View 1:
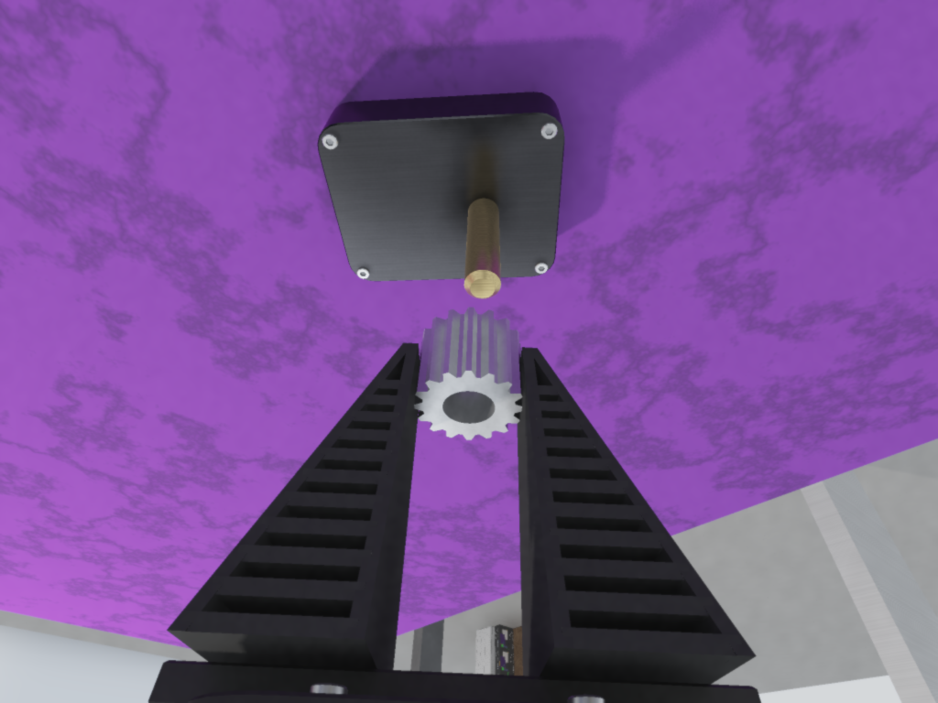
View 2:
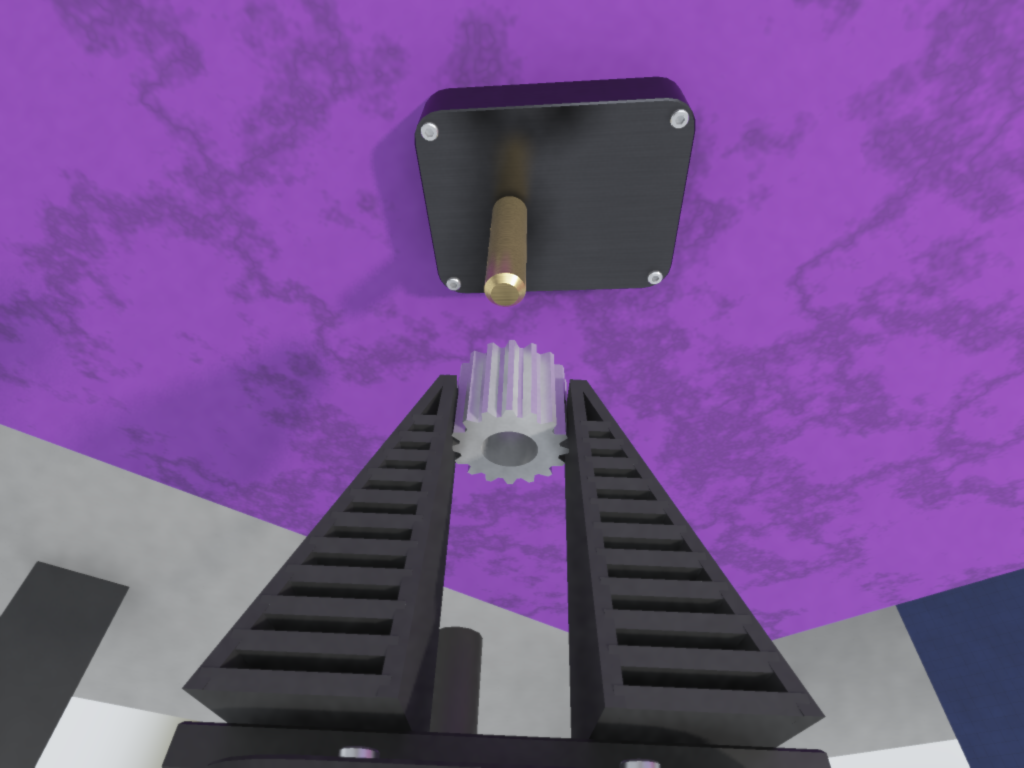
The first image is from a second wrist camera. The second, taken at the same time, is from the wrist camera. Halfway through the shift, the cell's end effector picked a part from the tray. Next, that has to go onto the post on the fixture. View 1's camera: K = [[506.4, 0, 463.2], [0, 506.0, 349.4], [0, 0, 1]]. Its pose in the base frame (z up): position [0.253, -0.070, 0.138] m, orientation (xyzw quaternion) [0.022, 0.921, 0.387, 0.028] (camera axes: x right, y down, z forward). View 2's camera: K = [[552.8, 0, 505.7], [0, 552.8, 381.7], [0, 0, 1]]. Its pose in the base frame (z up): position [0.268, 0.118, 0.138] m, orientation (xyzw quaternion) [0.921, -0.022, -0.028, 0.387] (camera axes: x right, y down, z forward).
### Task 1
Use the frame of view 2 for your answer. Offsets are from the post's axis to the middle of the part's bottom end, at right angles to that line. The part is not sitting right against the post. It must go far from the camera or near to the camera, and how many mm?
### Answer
Near to the camera, by 4 mm.
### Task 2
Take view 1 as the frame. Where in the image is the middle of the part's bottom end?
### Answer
(471, 344)
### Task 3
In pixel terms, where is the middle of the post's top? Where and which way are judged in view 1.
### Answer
(482, 288)
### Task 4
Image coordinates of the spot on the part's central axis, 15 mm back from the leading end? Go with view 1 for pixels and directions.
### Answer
(469, 388)
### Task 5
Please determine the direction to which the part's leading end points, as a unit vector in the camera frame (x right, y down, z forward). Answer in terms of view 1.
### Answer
[0.03, -0.71, 0.70]
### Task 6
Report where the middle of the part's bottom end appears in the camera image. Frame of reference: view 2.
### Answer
(512, 380)
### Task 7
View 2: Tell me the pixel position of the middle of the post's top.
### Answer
(504, 294)
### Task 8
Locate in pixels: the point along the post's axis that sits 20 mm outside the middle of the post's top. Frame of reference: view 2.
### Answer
(501, 343)
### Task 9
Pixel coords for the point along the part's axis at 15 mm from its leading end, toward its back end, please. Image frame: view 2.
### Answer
(510, 428)
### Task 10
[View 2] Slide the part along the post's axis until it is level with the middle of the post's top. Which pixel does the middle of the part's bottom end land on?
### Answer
(515, 307)
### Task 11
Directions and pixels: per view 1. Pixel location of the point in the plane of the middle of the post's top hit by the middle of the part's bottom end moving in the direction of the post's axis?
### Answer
(473, 277)
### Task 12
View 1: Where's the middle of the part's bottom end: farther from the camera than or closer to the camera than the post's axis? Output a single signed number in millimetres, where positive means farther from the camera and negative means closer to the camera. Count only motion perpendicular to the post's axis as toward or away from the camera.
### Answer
-4
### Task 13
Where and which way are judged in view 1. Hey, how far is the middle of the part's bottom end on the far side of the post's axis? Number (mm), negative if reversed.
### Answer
-4
